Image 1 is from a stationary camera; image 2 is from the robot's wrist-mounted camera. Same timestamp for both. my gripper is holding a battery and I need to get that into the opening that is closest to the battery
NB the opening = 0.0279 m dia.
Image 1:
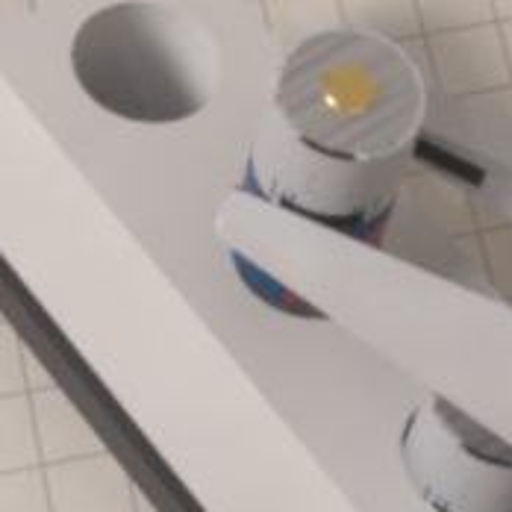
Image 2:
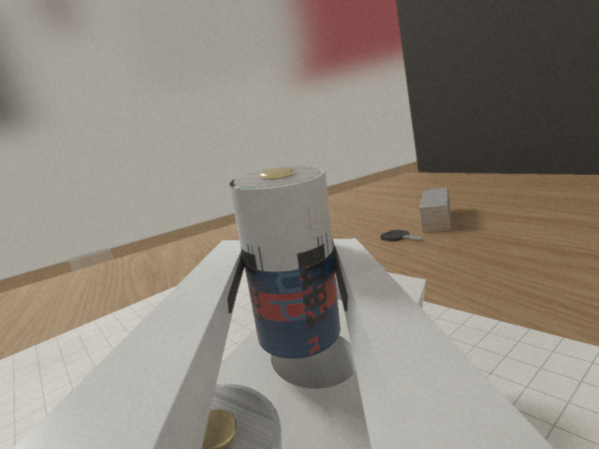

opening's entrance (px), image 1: [308, 253]
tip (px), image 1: [302, 241]
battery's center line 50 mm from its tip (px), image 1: [349, 91]
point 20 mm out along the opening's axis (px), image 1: [331, 187]
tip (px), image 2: [299, 331]
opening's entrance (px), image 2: [314, 356]
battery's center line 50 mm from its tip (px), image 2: [277, 175]
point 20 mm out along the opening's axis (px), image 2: [314, 301]
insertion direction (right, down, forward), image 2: [0.01, 0.94, 0.33]
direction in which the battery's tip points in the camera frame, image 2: [0.12, 0.94, 0.33]
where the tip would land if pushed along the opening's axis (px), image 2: [299, 354]
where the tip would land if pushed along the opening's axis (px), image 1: [292, 270]
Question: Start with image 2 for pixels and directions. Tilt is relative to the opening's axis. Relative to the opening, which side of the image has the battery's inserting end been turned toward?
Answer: Right
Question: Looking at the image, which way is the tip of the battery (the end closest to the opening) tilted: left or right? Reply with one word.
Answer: right
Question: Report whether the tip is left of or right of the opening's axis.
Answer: left
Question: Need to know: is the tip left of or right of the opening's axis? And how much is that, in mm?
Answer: left, 4.8 mm
